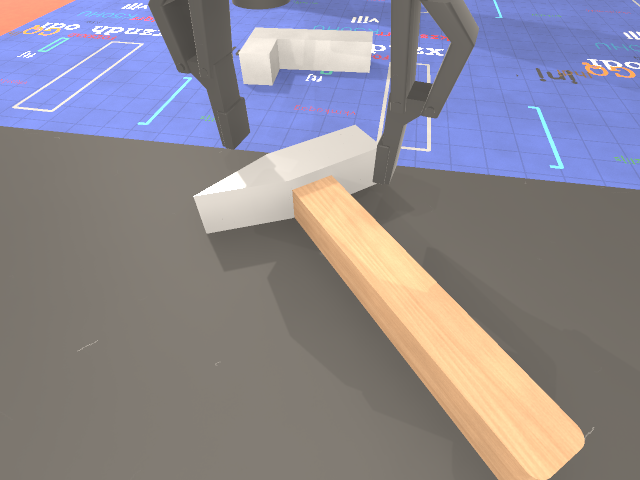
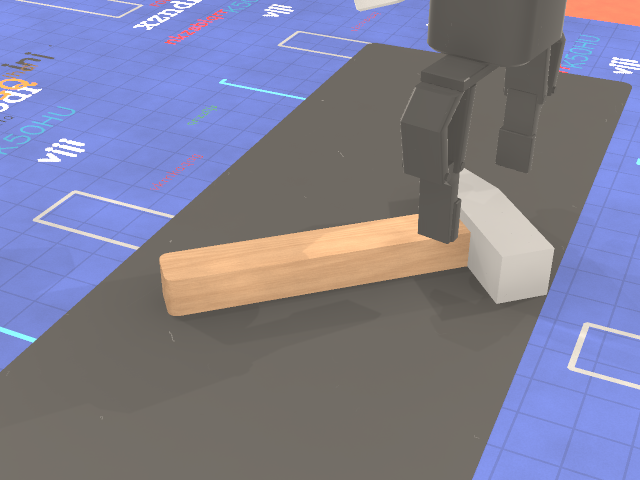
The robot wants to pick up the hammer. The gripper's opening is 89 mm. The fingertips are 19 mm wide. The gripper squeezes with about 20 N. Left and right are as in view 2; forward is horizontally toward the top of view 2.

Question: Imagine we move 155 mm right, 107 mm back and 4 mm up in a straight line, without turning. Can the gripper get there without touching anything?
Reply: Yes
